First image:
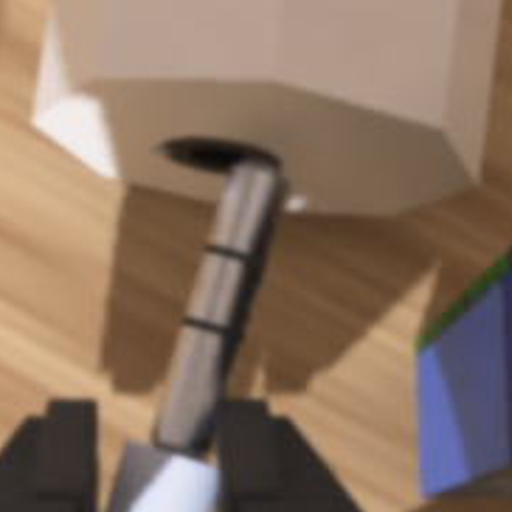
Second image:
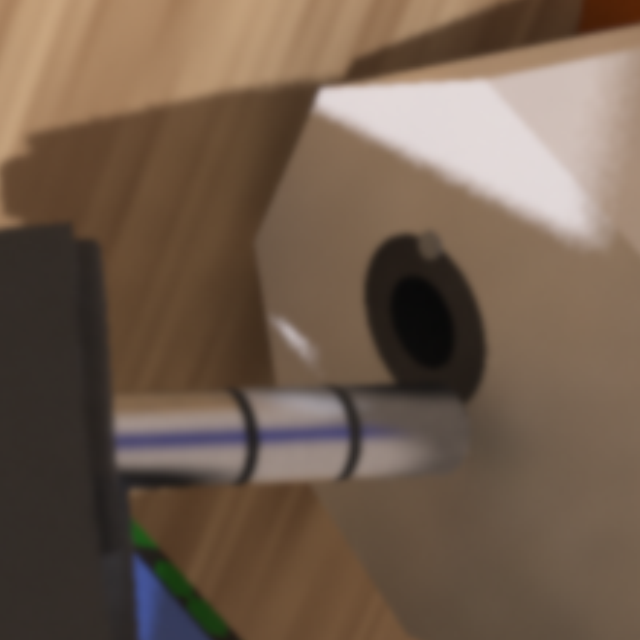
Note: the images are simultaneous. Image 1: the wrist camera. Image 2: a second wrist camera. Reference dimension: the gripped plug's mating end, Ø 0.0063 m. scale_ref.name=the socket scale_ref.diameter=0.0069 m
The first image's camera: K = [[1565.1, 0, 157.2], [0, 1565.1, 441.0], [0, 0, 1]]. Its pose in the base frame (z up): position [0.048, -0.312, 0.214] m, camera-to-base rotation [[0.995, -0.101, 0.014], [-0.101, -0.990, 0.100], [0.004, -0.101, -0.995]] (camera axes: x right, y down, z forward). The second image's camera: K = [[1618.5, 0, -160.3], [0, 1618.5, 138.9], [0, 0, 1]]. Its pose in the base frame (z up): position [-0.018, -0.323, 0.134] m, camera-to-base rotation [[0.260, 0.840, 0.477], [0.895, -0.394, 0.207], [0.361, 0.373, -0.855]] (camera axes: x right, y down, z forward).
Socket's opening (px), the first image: [220, 157]
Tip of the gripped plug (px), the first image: [264, 166]
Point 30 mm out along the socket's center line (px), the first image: [179, 441]
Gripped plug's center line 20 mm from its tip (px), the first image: [205, 358]
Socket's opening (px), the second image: [422, 321]
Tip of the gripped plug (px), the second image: [450, 427]
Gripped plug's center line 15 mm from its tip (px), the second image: [255, 435]
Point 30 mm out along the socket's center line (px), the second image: [48, 419]
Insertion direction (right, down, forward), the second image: [0.93, -0.18, 0.32]
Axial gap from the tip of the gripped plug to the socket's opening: 2 mm
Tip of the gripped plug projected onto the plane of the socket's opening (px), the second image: [476, 420]
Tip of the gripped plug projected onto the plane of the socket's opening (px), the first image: [267, 145]
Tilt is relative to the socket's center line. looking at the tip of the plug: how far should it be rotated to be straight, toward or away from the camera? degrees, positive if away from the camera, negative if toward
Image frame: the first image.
+7.1°
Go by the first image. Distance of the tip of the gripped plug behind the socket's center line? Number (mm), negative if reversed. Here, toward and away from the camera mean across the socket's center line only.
-6
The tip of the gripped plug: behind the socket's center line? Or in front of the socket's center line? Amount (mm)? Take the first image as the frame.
In front, 6 mm
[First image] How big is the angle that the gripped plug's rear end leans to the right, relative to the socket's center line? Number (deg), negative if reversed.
-9.0
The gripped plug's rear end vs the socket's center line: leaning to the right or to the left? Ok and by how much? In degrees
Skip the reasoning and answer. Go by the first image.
Left, 9.0 degrees
